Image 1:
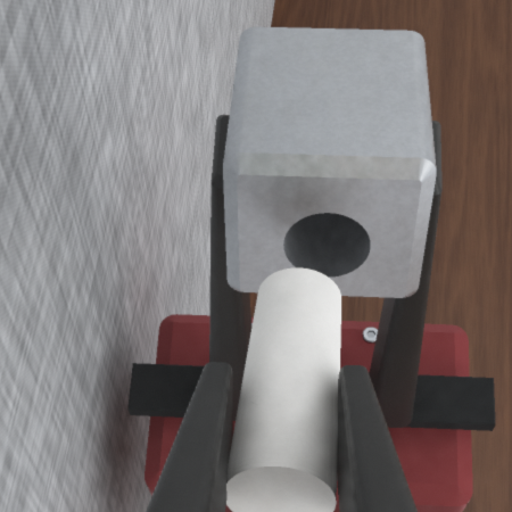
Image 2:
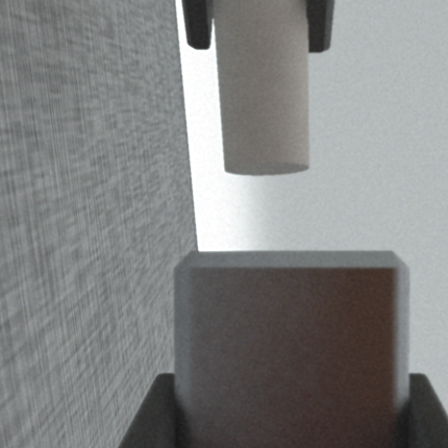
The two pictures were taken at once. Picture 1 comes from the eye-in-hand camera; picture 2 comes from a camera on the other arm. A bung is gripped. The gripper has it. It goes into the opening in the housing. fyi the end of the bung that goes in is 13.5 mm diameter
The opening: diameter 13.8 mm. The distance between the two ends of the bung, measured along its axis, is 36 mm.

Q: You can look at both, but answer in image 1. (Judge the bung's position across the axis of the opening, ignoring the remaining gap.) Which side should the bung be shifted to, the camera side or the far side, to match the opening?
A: The far side, 0.8 mm.

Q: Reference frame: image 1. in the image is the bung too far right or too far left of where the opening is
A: too far left

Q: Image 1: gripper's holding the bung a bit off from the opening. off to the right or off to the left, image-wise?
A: to the left

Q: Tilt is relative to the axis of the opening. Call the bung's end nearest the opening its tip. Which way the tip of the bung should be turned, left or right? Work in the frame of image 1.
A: It should be turned to the left.

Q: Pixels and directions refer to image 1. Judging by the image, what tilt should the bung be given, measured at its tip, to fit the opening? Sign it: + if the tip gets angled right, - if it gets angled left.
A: -2°
